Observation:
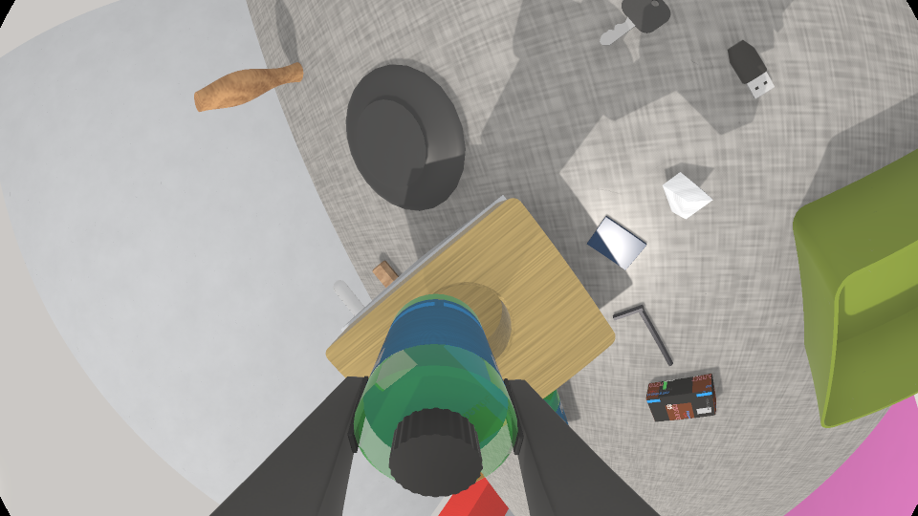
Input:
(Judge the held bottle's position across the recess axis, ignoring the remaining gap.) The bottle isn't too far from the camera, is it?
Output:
No, it isn't.
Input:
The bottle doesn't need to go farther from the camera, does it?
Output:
Yes, it does.
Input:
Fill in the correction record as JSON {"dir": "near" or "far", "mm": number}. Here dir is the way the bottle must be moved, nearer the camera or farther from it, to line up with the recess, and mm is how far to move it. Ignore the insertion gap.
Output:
{"dir": "far", "mm": 1.0}
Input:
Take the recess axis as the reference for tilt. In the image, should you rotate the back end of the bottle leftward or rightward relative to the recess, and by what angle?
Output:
Leftward, 3°
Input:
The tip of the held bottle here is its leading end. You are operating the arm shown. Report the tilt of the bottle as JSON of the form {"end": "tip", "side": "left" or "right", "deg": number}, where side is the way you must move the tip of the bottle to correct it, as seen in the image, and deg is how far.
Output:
{"end": "tip", "side": "right", "deg": 3}
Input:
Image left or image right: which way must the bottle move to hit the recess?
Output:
Image right
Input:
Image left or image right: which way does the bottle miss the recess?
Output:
Image left
